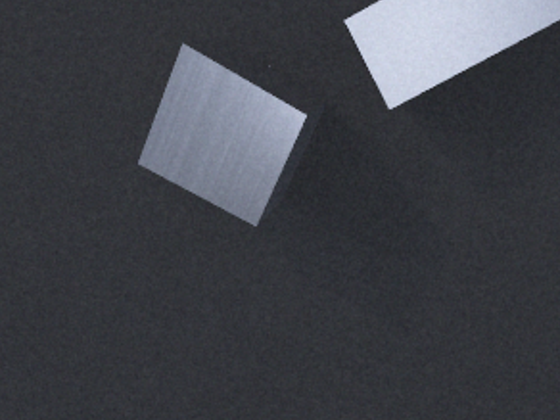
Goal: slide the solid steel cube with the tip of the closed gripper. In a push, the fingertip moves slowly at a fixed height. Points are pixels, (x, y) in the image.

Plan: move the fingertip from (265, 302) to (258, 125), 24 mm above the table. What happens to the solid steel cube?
It slides, and turns counterclockwise by about 35° (seen from above).
